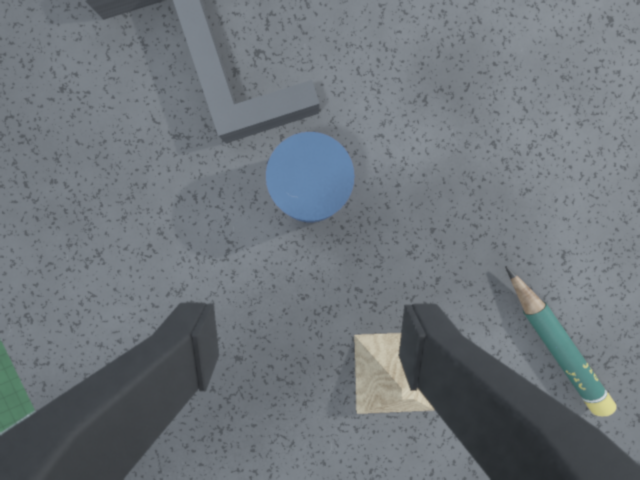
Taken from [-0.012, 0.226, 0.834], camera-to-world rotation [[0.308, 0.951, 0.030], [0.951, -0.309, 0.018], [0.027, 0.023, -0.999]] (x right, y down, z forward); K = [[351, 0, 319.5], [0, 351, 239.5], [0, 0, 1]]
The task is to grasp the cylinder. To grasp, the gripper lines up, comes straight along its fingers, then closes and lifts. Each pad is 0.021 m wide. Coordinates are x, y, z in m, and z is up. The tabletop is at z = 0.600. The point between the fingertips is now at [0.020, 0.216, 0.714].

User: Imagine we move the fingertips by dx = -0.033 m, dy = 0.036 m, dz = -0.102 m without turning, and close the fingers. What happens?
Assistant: A finger hits the cylinder on the way in.
